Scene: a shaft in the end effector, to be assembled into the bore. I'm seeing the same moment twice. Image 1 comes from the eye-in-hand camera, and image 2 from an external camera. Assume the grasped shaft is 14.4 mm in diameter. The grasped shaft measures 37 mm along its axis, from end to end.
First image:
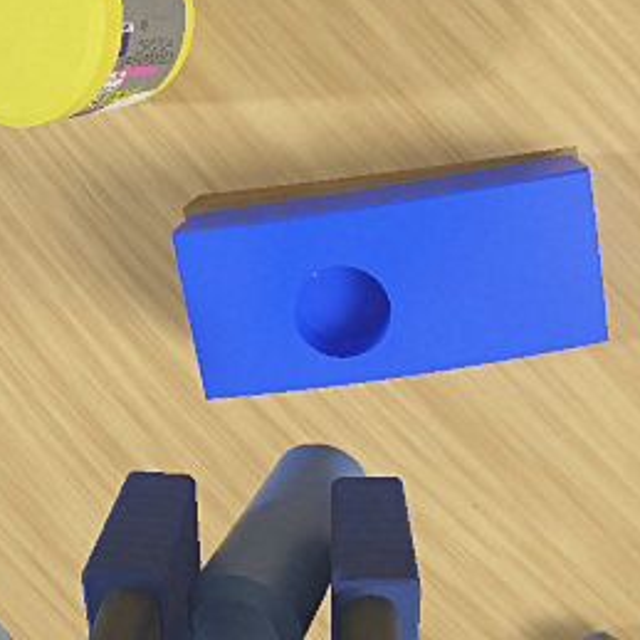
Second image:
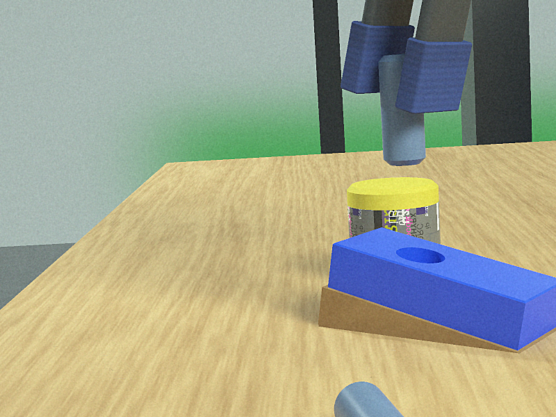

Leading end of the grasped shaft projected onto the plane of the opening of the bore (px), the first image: [338, 388]
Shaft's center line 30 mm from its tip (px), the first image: [255, 598]
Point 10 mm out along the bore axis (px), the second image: [424, 228]
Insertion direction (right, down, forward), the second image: [-0.09, 0.96, 0.27]

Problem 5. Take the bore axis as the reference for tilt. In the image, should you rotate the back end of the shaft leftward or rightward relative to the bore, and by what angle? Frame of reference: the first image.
Rightward, 11°

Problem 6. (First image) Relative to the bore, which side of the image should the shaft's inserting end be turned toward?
Left
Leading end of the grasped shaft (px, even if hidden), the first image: [324, 478]
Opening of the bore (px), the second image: [420, 255]
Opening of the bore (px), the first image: [341, 312]

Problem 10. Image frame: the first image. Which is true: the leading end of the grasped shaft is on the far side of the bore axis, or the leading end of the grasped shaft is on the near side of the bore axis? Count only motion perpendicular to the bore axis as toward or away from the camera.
Far side

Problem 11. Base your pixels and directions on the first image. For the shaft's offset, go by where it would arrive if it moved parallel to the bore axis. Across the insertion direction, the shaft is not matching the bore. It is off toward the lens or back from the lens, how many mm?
Back from the lens, 14.8 mm.

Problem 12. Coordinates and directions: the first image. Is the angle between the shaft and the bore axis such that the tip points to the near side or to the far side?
Near side

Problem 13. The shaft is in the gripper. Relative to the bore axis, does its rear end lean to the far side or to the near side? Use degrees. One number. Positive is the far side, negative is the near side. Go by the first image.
4
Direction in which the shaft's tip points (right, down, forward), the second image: [0.07, 0.99, 0.15]
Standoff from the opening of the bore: 34.9 mm
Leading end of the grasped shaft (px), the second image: [404, 163]
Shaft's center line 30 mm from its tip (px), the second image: [400, 75]
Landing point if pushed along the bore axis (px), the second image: [392, 261]
